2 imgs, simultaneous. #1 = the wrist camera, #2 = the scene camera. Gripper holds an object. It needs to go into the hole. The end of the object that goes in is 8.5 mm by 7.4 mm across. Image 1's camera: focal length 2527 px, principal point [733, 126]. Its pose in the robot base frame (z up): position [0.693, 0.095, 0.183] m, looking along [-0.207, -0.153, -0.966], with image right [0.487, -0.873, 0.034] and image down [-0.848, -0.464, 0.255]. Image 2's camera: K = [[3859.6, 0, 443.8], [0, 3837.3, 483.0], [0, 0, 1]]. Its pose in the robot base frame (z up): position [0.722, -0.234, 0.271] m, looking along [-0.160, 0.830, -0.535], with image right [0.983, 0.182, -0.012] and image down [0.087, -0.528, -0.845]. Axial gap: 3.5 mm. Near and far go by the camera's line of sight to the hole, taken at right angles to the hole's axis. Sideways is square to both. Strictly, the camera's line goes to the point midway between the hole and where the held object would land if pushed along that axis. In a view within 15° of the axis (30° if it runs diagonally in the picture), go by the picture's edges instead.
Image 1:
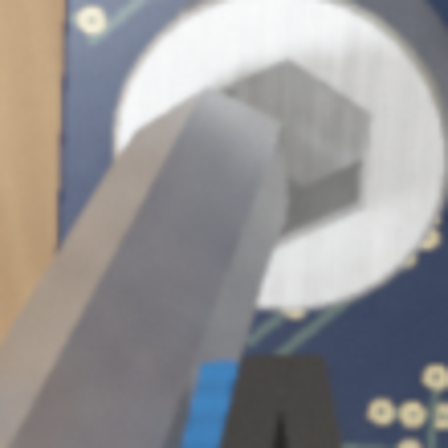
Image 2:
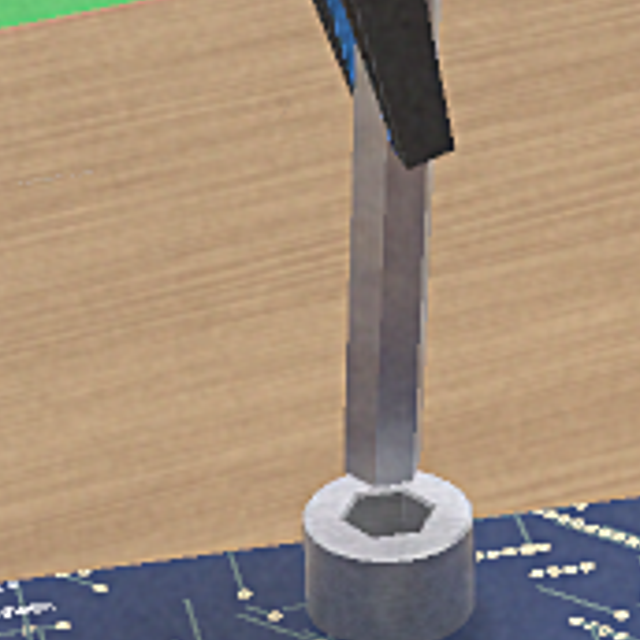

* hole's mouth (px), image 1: [282, 153]
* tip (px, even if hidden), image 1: [212, 165]
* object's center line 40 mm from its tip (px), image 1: [90, 431]
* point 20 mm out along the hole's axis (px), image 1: [220, 273]
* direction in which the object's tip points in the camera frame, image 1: [-0.09, -0.22, 0.97]
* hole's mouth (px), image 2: [388, 512]
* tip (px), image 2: [382, 468]
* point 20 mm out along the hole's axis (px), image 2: [384, 345]
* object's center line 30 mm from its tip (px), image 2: [391, 221]
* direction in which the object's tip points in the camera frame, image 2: [-0.04, 0.82, 0.57]
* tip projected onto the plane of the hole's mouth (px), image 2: [382, 496]
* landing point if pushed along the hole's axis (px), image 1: [224, 147]
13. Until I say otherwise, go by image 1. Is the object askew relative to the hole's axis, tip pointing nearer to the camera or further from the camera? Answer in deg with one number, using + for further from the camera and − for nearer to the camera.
3
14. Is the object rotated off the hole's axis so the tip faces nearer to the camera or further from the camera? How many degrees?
further, 3°
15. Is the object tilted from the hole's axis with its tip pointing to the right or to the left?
left
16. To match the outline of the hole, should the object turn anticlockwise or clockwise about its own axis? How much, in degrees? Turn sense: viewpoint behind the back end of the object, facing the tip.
clockwise, 7°
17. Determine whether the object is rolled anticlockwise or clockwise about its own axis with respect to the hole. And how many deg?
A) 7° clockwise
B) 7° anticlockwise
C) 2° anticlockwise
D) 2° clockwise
B
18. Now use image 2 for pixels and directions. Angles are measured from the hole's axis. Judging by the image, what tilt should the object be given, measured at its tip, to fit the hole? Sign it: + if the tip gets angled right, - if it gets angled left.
3°
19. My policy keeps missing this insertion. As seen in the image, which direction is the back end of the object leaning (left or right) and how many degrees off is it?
Right, 3 degrees
